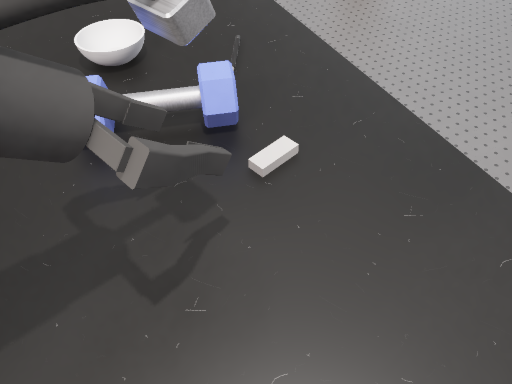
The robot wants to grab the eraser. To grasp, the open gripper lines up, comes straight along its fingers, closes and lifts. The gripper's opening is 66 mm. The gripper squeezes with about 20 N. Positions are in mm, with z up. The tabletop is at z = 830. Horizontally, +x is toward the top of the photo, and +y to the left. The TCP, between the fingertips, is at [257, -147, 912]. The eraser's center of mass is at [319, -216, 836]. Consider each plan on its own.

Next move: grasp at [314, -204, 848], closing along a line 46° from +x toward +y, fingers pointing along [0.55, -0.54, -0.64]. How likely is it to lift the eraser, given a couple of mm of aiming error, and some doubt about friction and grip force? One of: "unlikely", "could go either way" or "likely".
unlikely

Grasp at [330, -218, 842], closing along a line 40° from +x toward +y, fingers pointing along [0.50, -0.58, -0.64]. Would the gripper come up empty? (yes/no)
no

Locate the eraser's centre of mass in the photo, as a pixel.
[273, 155]

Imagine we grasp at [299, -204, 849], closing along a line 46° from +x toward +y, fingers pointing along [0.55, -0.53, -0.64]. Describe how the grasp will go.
The fingers miss it, and close on air.

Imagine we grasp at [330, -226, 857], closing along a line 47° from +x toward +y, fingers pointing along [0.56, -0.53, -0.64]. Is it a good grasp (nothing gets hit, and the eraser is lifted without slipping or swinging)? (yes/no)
no

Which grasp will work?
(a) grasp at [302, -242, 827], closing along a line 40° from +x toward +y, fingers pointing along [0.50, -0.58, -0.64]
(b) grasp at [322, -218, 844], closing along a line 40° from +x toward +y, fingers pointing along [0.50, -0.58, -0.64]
(b)

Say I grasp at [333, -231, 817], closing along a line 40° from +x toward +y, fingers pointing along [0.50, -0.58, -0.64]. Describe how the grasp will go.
A finger hits the table on the way in.

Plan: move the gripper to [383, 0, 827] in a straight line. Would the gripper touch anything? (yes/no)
yes
